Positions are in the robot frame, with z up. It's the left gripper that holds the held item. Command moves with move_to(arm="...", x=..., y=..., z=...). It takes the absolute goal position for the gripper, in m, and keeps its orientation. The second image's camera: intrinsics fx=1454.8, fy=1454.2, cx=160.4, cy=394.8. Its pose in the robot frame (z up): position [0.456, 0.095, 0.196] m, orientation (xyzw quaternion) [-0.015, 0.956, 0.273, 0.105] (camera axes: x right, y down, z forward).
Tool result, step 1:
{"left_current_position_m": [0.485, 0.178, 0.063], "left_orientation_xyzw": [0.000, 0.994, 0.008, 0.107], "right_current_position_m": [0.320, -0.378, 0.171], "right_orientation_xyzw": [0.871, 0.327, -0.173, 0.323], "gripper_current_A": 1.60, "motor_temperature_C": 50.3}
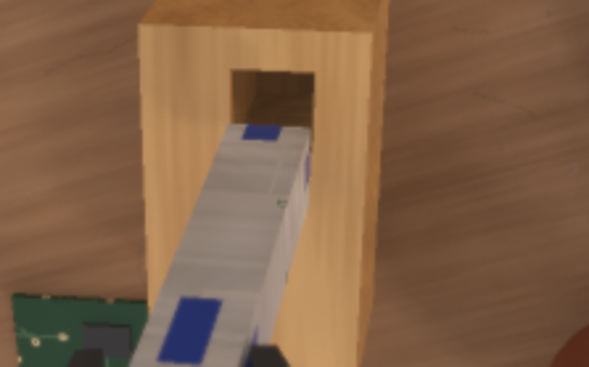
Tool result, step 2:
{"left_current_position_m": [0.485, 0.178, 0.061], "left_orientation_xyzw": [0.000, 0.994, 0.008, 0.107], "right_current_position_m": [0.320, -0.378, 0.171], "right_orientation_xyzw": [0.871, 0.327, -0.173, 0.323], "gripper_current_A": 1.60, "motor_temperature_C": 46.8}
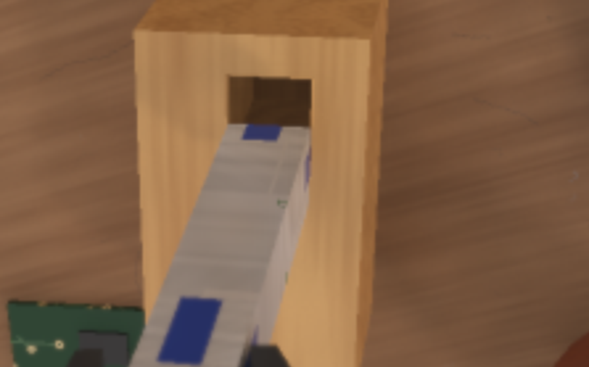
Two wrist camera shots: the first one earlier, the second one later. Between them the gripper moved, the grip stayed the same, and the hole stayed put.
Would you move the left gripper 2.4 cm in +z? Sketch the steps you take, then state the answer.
Now at [0.485, 0.178, 0.061]
Move by [0.000, 0.000, 0.024]
x: 0.485 + 0.000 = 0.485
y: 0.178 + 0.000 = 0.178
z: 0.061 + 0.024 = 0.085
Final answer: move_to(arm="left", x=0.485, y=0.178, z=0.085)
